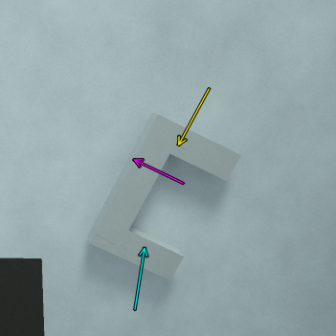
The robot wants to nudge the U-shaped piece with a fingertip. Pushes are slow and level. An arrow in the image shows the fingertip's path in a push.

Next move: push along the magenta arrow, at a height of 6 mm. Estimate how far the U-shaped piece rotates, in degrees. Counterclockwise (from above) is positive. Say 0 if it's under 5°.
25

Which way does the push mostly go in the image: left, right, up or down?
left
